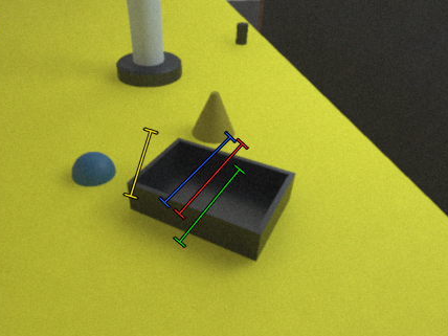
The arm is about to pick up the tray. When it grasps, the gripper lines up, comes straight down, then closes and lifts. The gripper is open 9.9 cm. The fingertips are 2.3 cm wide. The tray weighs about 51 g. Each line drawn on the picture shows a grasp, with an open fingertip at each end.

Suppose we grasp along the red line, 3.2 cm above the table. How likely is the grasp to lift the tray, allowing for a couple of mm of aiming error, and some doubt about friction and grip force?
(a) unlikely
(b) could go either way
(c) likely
a
